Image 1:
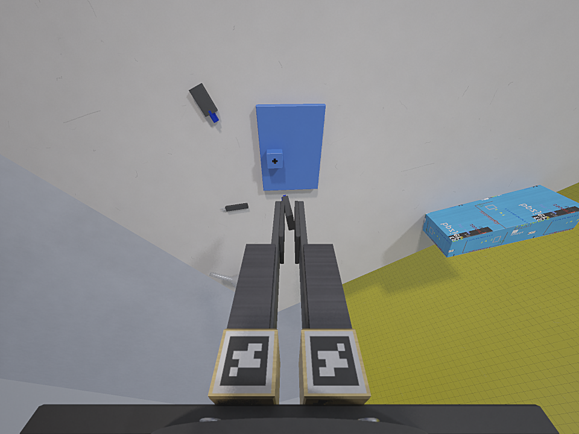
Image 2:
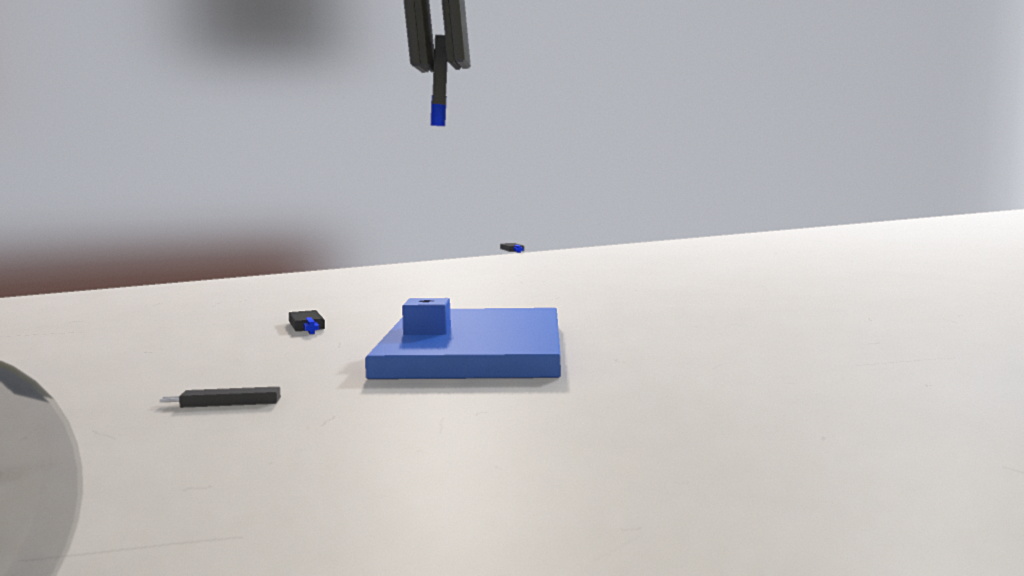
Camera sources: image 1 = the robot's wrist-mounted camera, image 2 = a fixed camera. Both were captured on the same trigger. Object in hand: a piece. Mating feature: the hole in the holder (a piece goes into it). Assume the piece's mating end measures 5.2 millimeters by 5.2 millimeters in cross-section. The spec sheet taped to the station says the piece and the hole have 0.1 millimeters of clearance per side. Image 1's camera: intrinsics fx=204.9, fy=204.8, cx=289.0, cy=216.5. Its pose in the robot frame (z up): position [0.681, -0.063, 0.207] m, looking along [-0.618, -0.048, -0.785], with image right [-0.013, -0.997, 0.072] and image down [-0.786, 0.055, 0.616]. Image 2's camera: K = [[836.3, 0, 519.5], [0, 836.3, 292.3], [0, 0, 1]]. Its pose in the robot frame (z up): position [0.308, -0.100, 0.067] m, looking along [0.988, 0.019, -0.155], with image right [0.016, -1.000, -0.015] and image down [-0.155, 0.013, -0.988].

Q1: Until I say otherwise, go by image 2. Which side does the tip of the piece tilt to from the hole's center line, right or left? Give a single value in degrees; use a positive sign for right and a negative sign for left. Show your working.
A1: Tip at (437, 126)
20 mm back along its center line: (440, 66)
If it were straight, that would be at (435, 65)
The difference has a component of 4.4 px right
At about 2.96 px/mm, that's 4.4 / 2.96 = 1.5 mm
Its back end leans asin(1.5 / 20) = 4° that way, so its tip points left
Final answer: -4
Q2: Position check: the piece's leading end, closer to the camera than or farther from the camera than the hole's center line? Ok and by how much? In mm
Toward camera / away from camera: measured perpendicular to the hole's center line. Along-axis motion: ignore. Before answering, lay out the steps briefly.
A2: Image 2: tip at (437, 126), hole at (426, 301)
Image 1: tip at (284, 197), hole at (274, 161)
Let g be the gap along the axis, d the offset away from image 2's camera, and s the offset to the right in image 2
s ≈ 5.9 mm
In image 2 it looks 59.8 mm out along the axis: 0.99 g + 0.16 d = 59.8
In image 1 it looks 26.2 mm out along the axis: 0.39 g - 0.91 d - 0.13 s = 26.2
Solving: g = 61.0 mm, d = -3.5 mm
Final answer: Closer, 3.5 mm
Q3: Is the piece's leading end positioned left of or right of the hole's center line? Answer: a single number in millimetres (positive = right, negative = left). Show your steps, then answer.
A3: Tip at (437, 126), hole at (426, 301)
Gap along the axis ≈ 61.2 mm
Pushed straight in, it lands at (443, 302)
Its miss has a component of 16.6 px right
Scale that way ≈ 2.83 px/mm
Offset = 16.6 / 2.83 = 5.9 mm
Final answer: 5.9
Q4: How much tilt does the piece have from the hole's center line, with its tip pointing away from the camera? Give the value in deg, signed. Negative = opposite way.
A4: 0
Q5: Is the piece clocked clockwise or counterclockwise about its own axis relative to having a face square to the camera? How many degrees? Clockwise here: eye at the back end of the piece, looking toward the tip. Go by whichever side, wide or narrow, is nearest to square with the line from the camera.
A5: Unclear from this view: somewhere between 27 deg clockwise and 5 deg counterclockwise. A closer look or another angle would help.
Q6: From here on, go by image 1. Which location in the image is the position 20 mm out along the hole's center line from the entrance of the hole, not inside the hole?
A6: (275, 170)
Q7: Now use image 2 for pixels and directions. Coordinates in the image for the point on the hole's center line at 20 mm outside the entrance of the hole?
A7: (424, 245)
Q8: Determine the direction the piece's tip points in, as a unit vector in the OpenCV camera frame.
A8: [-0.06, 0.99, 0.15]
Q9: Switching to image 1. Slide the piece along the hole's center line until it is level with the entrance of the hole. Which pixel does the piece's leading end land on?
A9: (281, 163)
